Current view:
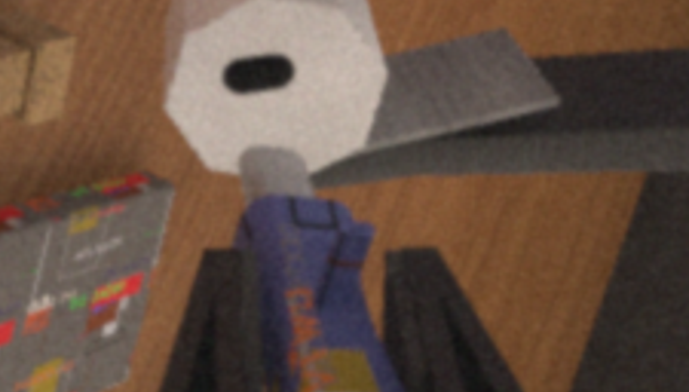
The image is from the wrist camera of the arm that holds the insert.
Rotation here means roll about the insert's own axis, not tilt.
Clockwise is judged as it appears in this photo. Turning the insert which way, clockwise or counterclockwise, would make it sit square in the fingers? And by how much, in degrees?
14 degrees counterclockwise
